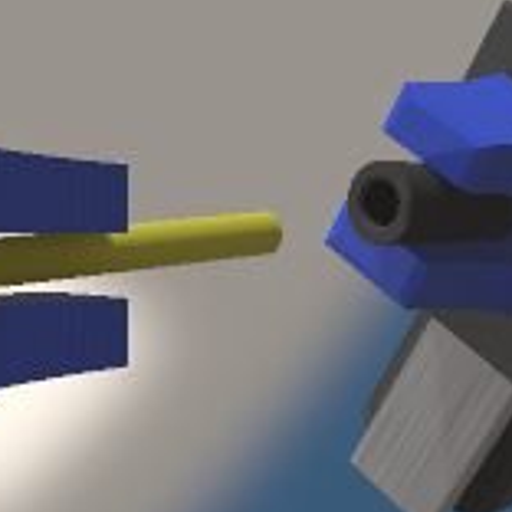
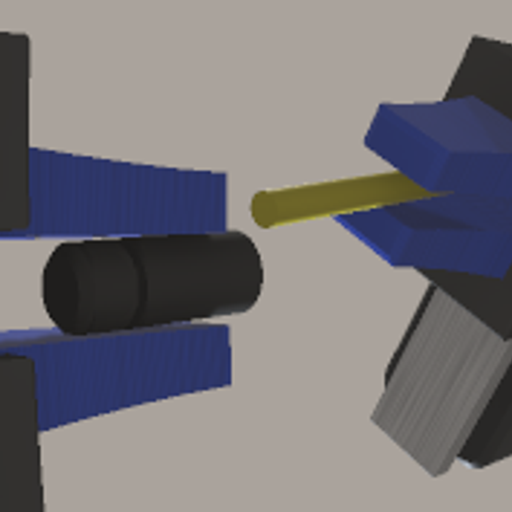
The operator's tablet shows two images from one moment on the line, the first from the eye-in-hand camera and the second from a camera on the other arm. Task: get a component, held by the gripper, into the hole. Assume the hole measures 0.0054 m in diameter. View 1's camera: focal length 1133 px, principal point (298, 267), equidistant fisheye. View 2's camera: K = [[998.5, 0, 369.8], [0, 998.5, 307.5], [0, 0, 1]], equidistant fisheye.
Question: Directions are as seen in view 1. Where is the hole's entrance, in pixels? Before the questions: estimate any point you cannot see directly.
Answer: (378, 203)
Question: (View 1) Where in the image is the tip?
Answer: (267, 232)
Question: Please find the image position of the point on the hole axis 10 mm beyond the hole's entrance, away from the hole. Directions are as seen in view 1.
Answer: (318, 203)
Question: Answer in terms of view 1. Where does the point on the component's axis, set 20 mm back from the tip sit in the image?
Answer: (118, 249)
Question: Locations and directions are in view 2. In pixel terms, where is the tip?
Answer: (263, 209)
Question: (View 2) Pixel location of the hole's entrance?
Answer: (234, 271)
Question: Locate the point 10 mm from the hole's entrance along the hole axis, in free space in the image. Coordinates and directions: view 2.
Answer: (294, 265)
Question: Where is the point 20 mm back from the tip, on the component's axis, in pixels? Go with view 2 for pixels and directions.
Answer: (363, 192)
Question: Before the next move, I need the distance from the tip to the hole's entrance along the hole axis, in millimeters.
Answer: 10
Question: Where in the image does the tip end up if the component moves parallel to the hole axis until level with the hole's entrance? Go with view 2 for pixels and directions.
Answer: (204, 212)
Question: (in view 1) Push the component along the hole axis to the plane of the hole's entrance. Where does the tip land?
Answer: (328, 230)
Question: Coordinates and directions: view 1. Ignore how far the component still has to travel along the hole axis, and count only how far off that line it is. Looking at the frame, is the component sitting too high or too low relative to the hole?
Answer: Too low
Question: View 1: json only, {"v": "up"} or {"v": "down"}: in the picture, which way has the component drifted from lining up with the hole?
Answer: {"v": "down"}
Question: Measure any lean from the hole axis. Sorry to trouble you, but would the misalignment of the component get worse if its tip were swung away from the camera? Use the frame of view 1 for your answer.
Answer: No
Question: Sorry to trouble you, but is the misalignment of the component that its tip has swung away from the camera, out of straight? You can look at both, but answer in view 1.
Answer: No
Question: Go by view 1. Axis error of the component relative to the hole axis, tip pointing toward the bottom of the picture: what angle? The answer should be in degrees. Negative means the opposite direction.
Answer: -3.4
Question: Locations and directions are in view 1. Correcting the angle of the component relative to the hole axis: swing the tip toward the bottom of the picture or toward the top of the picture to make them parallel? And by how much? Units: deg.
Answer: 3.4 deg down
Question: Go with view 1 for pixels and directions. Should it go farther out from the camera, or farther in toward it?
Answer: Farther in toward the camera, 8 mm.
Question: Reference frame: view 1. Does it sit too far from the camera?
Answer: Yes.
